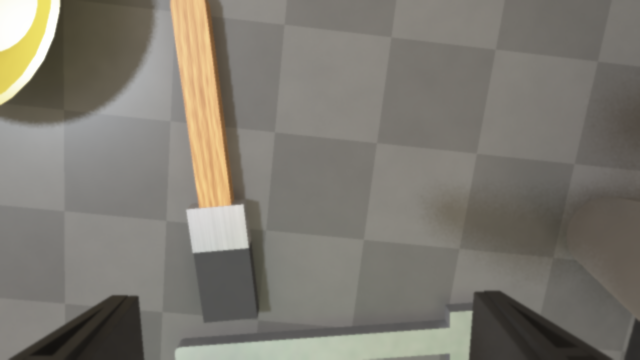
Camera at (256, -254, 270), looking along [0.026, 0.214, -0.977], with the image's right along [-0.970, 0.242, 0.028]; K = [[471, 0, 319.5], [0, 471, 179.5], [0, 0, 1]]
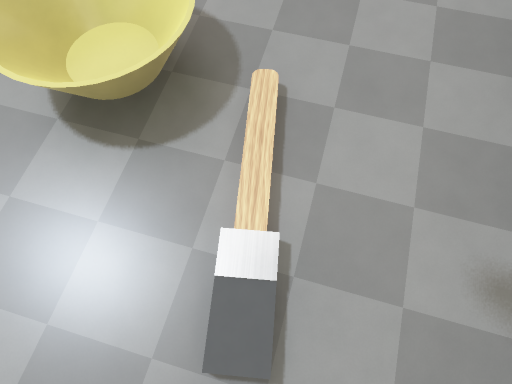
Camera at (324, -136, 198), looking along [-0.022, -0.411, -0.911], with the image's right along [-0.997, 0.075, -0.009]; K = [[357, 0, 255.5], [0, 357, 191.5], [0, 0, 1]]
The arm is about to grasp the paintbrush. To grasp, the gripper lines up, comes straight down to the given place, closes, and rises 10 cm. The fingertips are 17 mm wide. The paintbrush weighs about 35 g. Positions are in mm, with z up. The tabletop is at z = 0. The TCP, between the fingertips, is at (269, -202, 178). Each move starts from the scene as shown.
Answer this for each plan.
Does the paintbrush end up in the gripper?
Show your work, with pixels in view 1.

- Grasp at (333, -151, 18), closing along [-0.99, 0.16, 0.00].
Open fingertips: (160, 293) and (283, 282)
Their height above the table: 18 mm
Way in: clear.
Between the pads: nothing. They close 6 mm short of it.
Answer: No

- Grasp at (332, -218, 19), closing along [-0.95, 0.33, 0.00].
Open fingertips: (121, 171) and (253, 182)
Their height above the table: 19 mm
Way in: clear.
Between the pads: nothing. They close 7 mm short of it.
Answer: No

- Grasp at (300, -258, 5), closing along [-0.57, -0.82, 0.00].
Open fingertips: (208, 149) and (249, 26)
Their height above the table: 5 mm
Way in: a finger hits the paintbrush at (191, 148).
Answer: No

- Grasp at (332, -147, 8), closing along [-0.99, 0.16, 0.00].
Open fingertips: (168, 289) and (287, 279)
Their height above the table: 8 mm
Way in: clear.
The fingers overlap it by 4 mm from their tips.
Width at the pads: 31 mm
Once gripped, the pads press on it head-on.
Weight: about 35 g
Center of mass: (214, 188), 59 mm horizontally from the middle of where it's gripped
The pads can hold that.
Answer: Yes

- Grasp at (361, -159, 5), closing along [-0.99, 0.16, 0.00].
Open fingertips: (117, 282) and (235, 272)
Their height above the table: 5 mm
Way in: a finger hits the paintbrush at (233, 263).
Answer: No
